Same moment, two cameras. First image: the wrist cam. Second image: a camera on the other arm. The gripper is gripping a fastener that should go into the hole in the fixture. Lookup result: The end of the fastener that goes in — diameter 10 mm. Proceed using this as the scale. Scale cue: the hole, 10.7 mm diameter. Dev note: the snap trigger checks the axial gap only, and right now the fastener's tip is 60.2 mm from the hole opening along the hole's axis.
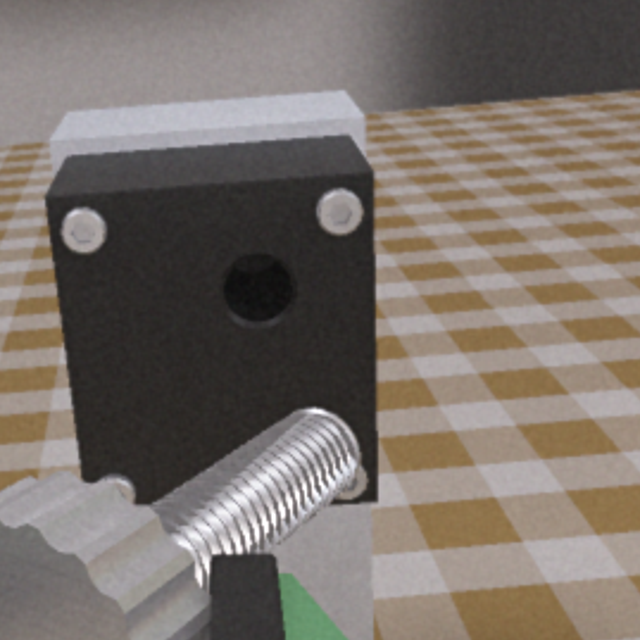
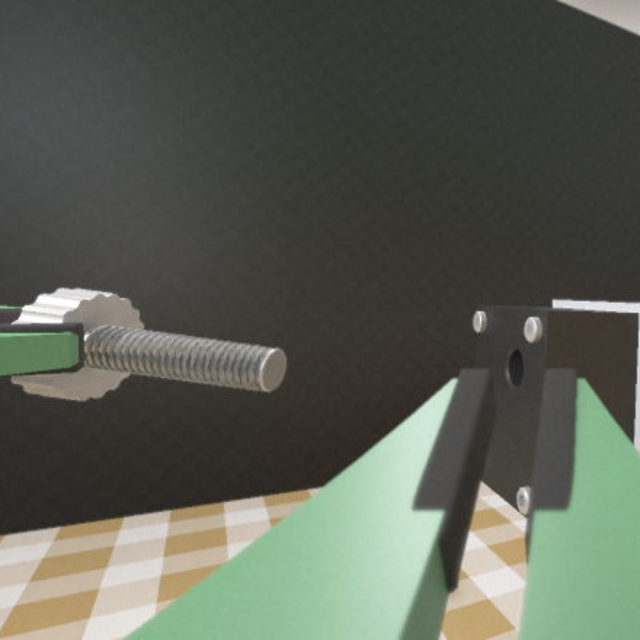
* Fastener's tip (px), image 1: x=319, y=450
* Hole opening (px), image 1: x=258, y=291
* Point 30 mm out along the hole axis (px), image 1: x=268, y=362
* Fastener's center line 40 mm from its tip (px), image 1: x=88, y=620
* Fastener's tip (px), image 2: x=275, y=370
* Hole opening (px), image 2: x=514, y=368
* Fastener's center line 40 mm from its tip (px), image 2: x=96, y=346
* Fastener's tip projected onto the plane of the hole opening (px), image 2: x=520, y=363
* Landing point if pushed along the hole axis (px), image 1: x=282, y=278
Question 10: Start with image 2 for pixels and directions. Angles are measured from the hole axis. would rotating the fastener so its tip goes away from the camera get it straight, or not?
yes
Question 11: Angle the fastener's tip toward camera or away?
away
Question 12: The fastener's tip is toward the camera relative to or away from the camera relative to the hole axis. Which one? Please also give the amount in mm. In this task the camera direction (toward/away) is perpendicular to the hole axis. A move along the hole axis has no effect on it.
Toward, 4.0 mm
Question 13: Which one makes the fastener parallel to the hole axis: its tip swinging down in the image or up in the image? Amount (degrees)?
Up, 9 degrees
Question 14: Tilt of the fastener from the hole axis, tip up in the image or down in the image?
Down
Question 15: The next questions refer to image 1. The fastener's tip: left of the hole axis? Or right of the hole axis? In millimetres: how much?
Right, 4.0 mm
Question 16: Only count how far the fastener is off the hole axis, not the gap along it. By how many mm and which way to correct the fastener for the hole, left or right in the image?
4.0 mm left
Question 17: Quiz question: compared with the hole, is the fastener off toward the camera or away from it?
Toward it
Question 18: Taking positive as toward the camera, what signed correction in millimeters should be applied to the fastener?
-1.3 mm
